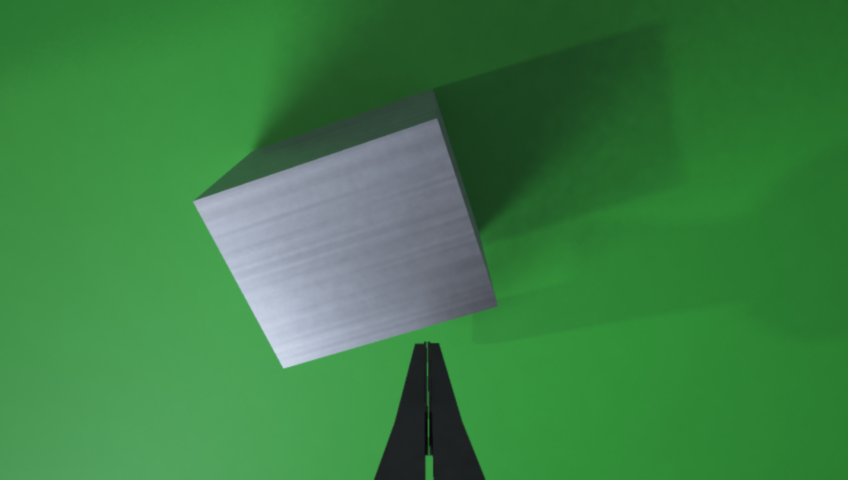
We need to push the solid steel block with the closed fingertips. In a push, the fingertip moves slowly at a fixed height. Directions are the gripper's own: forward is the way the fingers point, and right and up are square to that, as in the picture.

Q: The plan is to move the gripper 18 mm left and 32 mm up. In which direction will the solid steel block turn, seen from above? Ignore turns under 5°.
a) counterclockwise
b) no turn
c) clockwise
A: c
